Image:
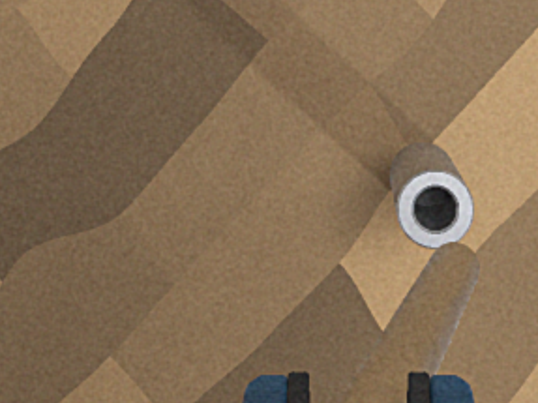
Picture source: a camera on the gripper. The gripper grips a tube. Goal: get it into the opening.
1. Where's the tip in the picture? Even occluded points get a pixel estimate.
[454, 267]
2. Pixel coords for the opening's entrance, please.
[435, 209]
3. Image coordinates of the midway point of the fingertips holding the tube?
[358, 397]
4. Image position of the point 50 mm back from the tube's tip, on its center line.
[393, 382]
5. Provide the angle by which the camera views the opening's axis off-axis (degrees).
10°
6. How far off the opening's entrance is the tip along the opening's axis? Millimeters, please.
Unclear when looking along the axis: probably 26 to 49 mm. A look from the side would help.
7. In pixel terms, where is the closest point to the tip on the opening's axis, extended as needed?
[453, 257]
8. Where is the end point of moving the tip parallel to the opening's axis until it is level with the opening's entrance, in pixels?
[436, 217]
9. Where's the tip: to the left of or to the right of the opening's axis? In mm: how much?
Right, 0.1 mm
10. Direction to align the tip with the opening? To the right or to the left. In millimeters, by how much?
Left, 0.1 mm
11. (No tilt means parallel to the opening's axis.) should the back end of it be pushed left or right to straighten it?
right
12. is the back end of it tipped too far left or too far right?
left
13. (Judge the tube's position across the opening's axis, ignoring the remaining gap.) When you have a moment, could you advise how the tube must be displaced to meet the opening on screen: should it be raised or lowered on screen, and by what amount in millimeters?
Raised, 1.3 mm
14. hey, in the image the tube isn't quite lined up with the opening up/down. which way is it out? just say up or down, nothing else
down
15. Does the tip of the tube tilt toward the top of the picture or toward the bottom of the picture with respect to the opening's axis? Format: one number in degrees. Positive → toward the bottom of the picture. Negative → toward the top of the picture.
-1
